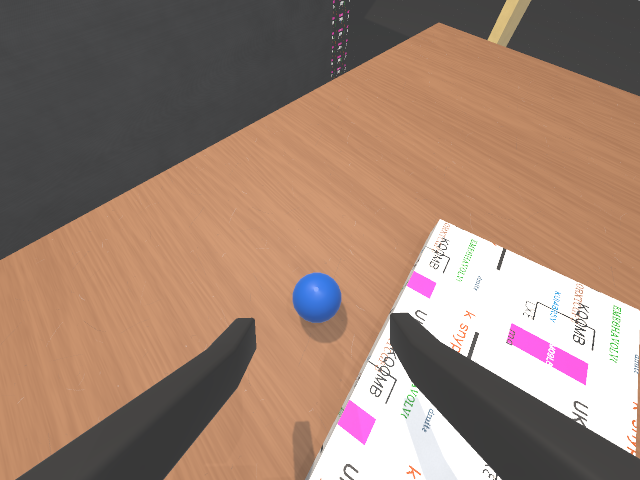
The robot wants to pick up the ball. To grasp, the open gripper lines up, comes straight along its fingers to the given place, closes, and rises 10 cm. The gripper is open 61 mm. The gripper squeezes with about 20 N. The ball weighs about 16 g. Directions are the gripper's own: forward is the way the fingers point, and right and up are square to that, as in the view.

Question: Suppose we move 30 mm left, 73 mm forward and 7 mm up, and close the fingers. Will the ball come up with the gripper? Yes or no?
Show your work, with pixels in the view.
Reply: Open fingertips: (239, 279) and (321, 276)
Their height above the table: 29 mm
Way in: a finger hits the ball at (323, 292).
Answer: No
